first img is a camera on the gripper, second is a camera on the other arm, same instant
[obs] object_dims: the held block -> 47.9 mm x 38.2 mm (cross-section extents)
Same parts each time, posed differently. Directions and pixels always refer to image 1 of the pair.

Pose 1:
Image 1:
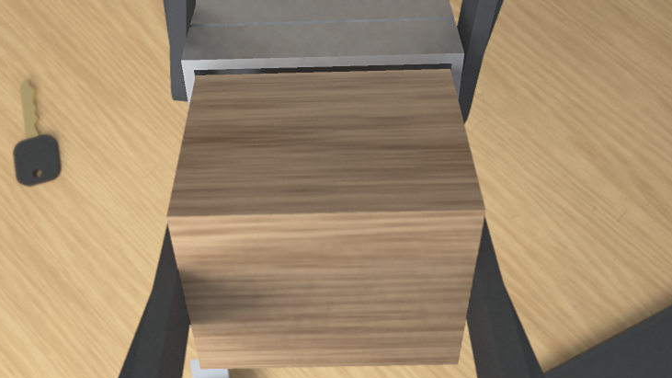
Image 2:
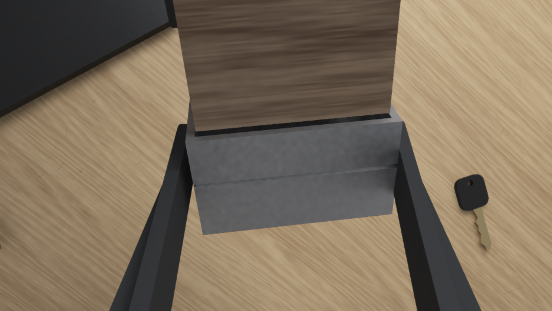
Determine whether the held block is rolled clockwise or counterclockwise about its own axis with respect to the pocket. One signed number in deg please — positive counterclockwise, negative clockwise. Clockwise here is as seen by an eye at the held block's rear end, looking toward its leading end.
0

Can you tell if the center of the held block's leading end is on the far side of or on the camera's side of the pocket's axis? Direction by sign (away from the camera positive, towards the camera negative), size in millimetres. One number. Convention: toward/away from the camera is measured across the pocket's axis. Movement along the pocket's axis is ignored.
0.0

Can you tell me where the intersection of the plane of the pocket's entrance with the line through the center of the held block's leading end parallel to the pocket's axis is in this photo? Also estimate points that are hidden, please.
(324, 150)

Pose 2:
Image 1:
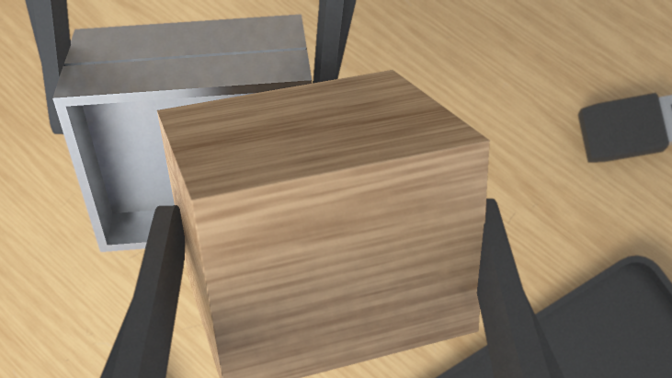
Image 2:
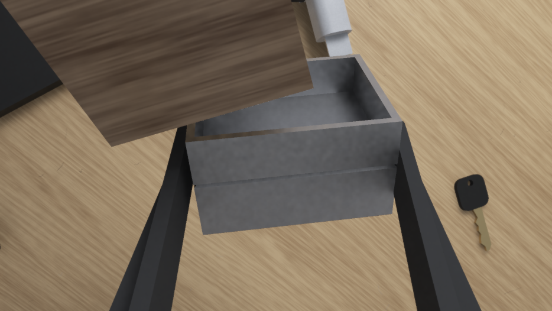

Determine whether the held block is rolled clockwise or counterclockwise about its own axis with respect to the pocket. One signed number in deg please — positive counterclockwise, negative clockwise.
0

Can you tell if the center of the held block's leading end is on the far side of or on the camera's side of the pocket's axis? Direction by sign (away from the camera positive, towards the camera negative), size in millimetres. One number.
-7.4

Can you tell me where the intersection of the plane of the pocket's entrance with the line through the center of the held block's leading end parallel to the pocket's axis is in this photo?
(284, 145)

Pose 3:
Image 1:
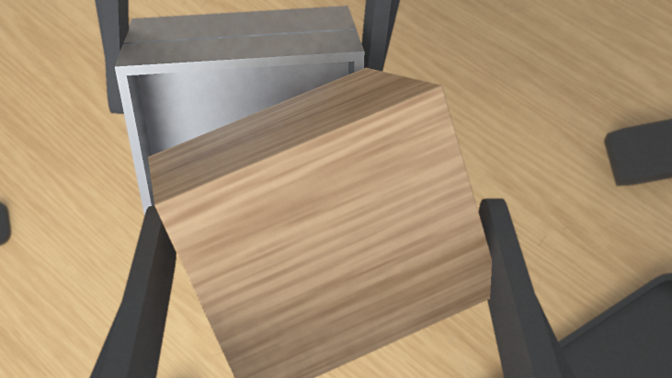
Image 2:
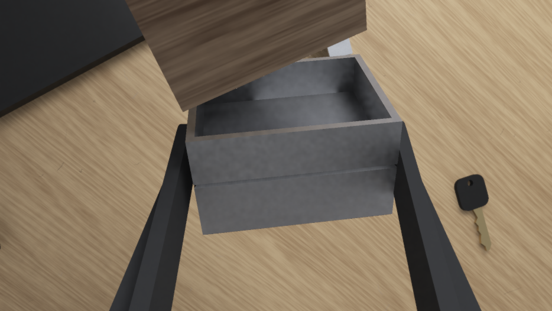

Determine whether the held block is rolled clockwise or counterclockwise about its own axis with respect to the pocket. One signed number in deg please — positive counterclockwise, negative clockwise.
15

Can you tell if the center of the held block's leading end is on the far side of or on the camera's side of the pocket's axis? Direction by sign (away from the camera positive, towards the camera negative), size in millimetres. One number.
1.8

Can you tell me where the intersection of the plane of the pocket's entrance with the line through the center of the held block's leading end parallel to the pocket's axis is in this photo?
(287, 153)

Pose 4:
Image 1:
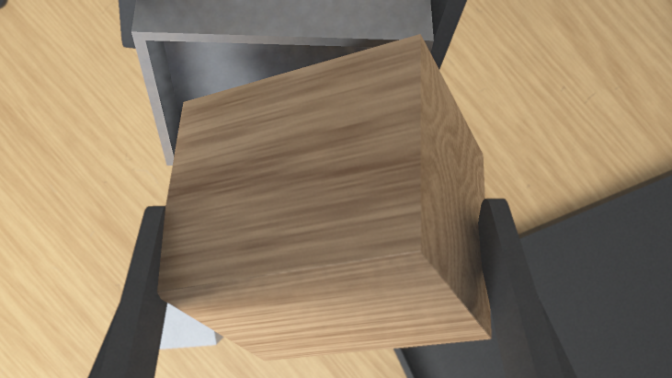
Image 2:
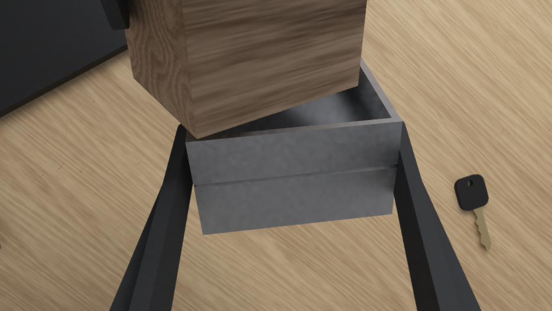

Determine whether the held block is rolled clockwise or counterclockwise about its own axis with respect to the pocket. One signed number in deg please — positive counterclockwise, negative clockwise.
29

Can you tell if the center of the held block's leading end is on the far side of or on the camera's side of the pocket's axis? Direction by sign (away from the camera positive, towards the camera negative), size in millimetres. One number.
0.1

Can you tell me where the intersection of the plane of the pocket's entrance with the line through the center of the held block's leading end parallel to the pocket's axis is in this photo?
(337, 112)

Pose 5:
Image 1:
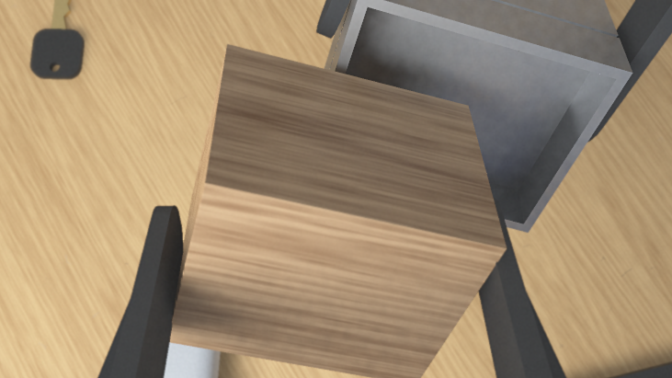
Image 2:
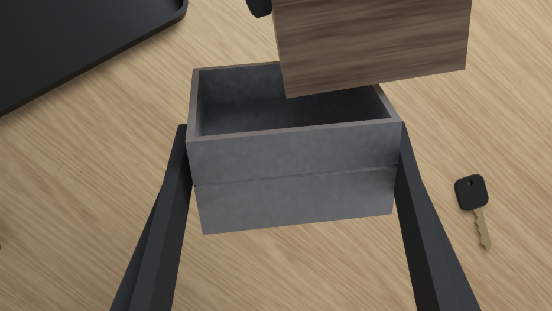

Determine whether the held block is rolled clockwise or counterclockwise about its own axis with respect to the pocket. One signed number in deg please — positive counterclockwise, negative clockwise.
-2

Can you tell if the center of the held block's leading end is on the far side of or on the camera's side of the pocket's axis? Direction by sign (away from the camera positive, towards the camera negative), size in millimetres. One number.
4.6

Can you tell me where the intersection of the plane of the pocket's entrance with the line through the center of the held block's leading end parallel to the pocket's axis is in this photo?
(324, 141)
